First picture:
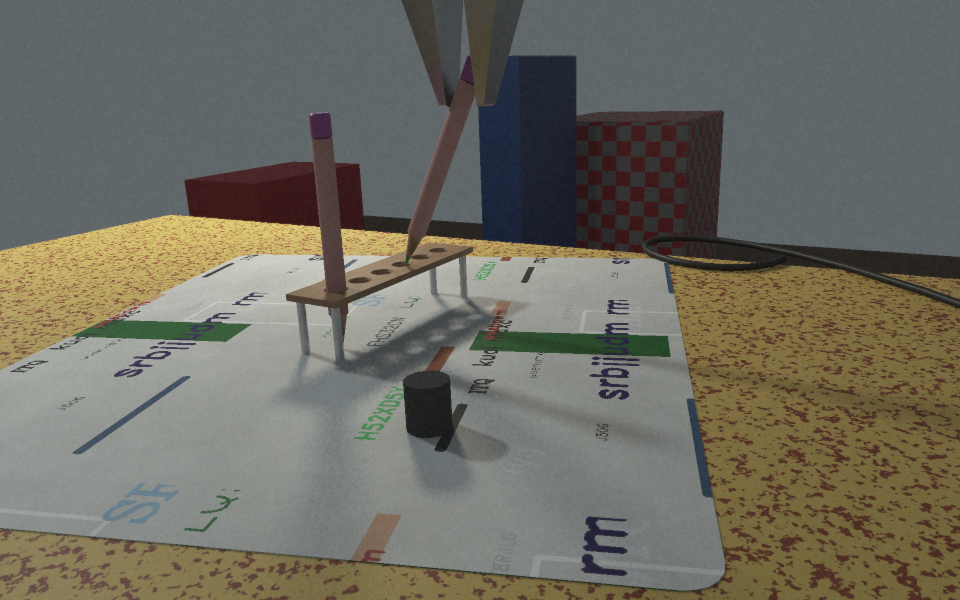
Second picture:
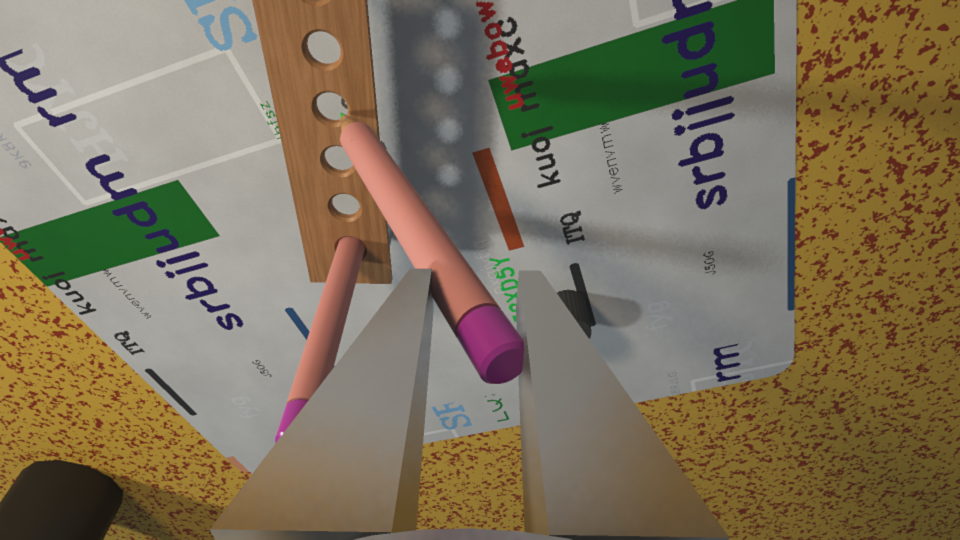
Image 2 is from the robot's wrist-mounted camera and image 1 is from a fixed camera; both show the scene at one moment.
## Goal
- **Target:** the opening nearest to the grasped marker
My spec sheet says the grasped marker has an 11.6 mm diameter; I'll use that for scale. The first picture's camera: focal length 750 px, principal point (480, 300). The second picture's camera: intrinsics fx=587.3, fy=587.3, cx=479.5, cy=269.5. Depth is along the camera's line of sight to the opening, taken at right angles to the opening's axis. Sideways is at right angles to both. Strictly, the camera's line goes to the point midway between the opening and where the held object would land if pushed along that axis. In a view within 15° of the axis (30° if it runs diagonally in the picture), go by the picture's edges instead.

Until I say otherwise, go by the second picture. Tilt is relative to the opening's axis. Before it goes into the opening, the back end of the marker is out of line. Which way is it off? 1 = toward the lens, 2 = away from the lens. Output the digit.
1

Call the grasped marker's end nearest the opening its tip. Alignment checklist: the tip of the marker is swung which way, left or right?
left

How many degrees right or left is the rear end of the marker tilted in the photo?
21° right.

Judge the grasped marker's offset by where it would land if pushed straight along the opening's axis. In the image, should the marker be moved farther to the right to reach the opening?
No
